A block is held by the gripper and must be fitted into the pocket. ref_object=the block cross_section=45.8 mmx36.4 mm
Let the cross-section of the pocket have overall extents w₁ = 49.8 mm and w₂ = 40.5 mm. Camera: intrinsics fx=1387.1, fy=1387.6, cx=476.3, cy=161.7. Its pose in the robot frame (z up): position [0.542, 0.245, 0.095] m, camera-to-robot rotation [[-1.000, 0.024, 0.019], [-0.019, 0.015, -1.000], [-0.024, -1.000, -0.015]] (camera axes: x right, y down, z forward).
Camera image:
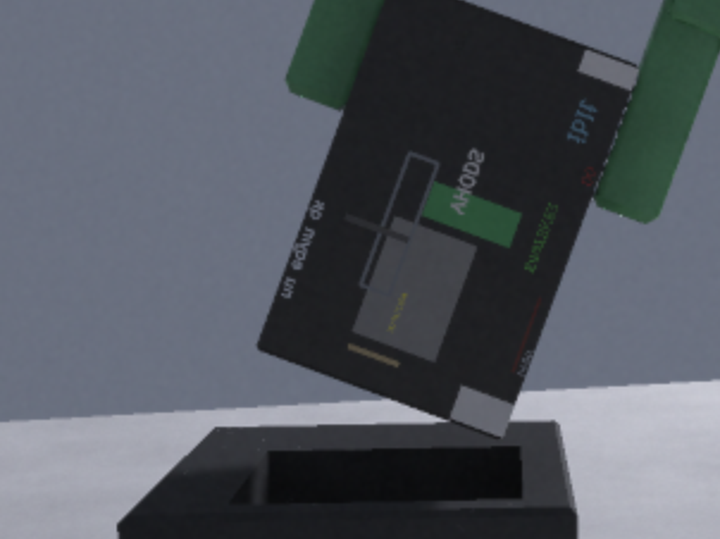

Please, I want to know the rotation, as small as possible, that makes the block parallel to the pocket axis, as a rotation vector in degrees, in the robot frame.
[-2, 22, 0]

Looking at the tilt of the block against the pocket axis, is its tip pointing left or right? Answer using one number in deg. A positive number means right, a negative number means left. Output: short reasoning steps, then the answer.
Tip at (385, 380)
50 mm back along its center line: (478, 129)
If it were straight, that would be at (378, 113)
The difference has a component of 99.3 px right
At about 5.35 px/mm, that's 99.3 / 5.35 = 18.6 mm
Its upper end leans asin(18.6 / 50) = 22° that way, so its tip points left
Answer: -22

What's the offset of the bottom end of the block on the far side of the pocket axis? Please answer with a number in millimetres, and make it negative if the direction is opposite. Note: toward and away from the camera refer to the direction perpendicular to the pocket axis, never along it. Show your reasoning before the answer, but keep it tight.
Tip at (385, 380), pocket at (385, 473)
Gap along the axis ≈ 15.6 mm
Pushed straight in, it lands at (387, 464)
Its miss has a component of 9.0 px farther from the camera
Scale that way ≈ 1.27 px/mm
Offset = 9.0 / 1.27 = 7.1 mm
Answer: 7.1

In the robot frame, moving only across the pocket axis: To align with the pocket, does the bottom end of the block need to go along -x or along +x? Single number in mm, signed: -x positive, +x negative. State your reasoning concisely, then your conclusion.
Move right ≈ -0.5 mm, along [-1.00, -0.09, 0.00]
Move farther from the camera ≈ -7.1 mm, along [0.09, -1.00, 0.00]
x: -0.5 × -1.0 + -7.1 × 0.09 = -0.1 mm
Answer: 0.1

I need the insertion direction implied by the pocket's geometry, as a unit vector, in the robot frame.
[0.00, 0.00, -1.00]

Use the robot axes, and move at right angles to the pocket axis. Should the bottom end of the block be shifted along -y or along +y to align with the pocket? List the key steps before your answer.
Move right ≈ -0.5 mm, along [-1.00, -0.09, 0.00]
Move farther from the camera ≈ -7.1 mm, along [0.09, -1.00, 0.00]
y: -0.5 × -0.09 + -7.1 × -1.0 = 7.1 mm
Answer: +y
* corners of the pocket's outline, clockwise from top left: (267, 451), (520, 446), (523, 499), (226, 505)
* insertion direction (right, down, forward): [0.02, 1.00, 0.01]
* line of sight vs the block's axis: 81°
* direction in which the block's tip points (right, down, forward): [-0.35, 0.94, -0.01]
